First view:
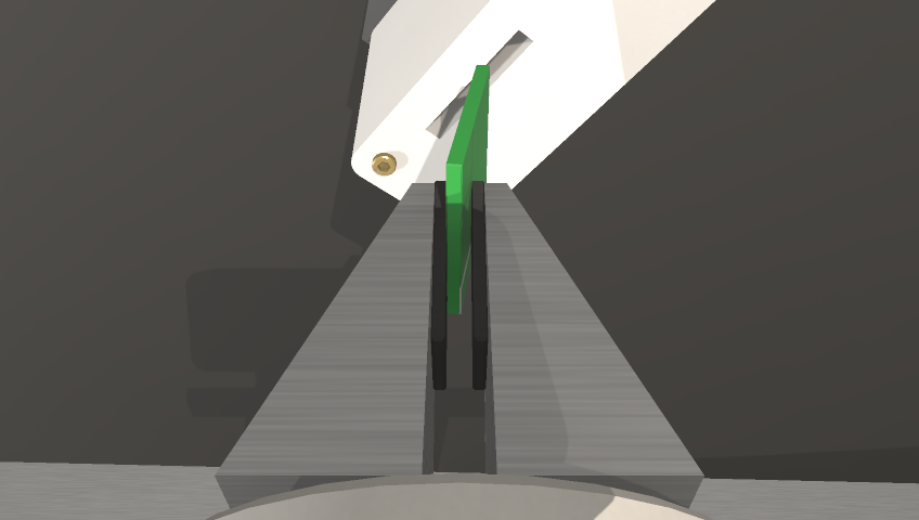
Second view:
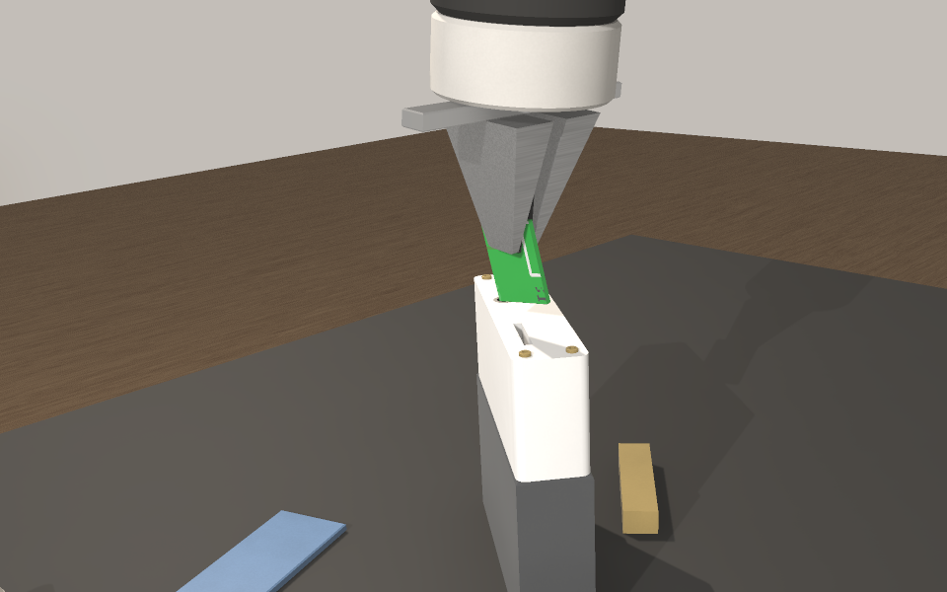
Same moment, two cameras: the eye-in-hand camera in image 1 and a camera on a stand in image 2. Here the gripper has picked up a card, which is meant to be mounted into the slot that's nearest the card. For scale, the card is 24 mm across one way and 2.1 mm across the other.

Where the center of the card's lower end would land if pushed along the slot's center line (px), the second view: (525,333)
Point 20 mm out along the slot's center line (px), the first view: (478,155)
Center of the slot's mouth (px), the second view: (522,333)
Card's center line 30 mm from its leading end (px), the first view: (455,235)
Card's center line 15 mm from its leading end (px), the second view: (515,264)
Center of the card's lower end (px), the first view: (481,134)
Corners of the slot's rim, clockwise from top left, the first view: (518,29), (533,41), (439,139), (425,129)
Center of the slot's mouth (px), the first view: (477,87)
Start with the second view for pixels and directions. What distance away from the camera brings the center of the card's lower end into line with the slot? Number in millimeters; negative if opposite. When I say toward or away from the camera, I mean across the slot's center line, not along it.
0.3
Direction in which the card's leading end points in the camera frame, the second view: [0.23, 0.93, 0.29]
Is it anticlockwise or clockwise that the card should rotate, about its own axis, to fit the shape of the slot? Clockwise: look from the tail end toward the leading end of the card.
Clockwise
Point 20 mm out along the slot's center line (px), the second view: (520,282)
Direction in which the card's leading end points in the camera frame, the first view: [0.14, -0.57, 0.81]
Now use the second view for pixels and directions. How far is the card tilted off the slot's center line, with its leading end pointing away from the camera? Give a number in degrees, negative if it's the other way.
1
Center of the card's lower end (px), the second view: (524,301)
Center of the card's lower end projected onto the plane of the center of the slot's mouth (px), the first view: (480,92)
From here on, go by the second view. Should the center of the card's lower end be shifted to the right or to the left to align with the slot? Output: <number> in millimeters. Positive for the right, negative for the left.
-1.2
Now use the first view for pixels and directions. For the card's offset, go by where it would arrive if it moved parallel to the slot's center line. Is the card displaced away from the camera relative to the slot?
Yes
